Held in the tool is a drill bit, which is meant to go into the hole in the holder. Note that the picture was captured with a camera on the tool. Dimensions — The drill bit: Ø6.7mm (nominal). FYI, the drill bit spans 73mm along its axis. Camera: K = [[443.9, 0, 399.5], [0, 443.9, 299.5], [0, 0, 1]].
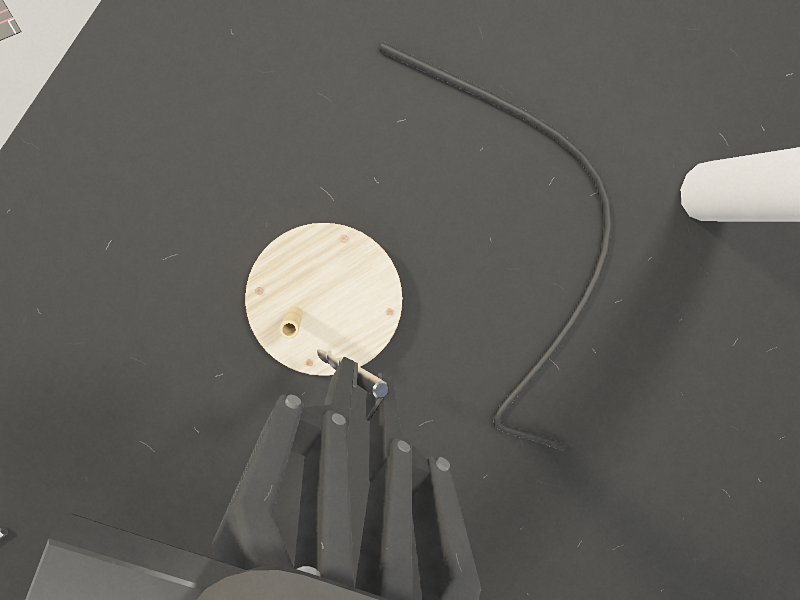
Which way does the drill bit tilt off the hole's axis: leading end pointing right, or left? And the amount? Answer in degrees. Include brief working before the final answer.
Leading end at (322, 353)
50 mm back along its center line: (358, 375)
If it were straight, that would be at (320, 387)
The difference has a component of 38.1 px right
At about 2.45 px/mm, that's 38.1 / 2.45 = 15.6 mm
Its rear end leans asin(15.6 / 50) = 18° that way, so its leading end points left
=> left, 18°
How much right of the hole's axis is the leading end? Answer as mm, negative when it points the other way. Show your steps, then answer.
Leading end at (322, 353), hole at (289, 329)
Gap along the axis ≈ 9.3 mm
Pushed straight in, it lands at (322, 348)
Its miss has a component of 32.6 px right
Scale that way ≈ 1.92 px/mm
Offset = 32.6 / 1.92 = 17.0 mm
=> 17.0
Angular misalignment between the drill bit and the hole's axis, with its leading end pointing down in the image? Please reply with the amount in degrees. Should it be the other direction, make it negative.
4
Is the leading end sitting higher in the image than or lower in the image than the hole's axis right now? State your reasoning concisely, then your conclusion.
Leading end at (322, 353), hole at (289, 329)
Gap along the axis ≈ 9.3 mm
Pushed straight in, it lands at (322, 348)
Its miss has a component of 19.9 px down in the image
Scale that way ≈ 1.82 px/mm
Offset = 19.9 / 1.82 = 10.9 mm
=> lower
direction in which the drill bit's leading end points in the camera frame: [-0.46, -0.08, 0.89]
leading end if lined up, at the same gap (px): (287, 333)
